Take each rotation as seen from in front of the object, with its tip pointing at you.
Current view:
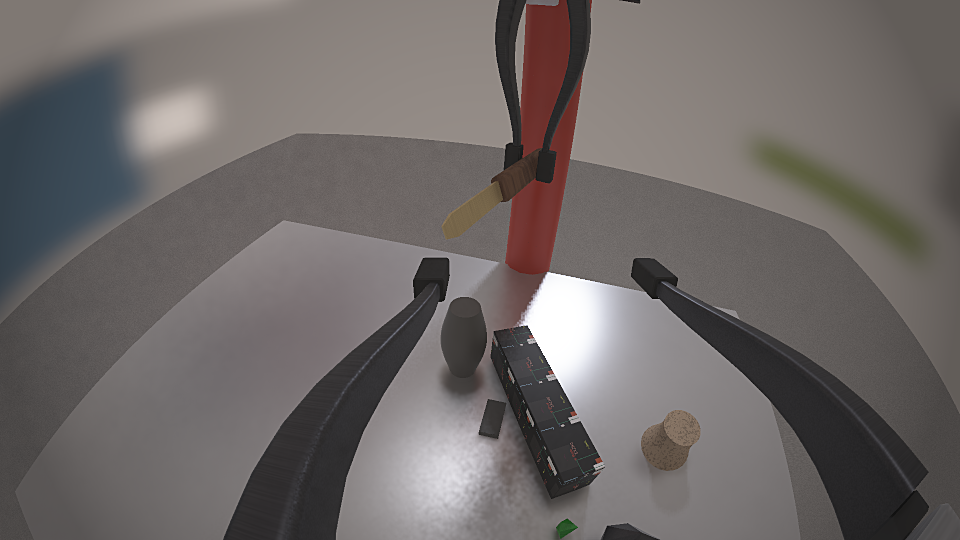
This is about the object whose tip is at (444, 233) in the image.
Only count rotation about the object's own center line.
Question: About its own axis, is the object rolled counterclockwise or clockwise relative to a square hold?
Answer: counterclockwise
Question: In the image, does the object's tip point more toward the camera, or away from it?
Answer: toward
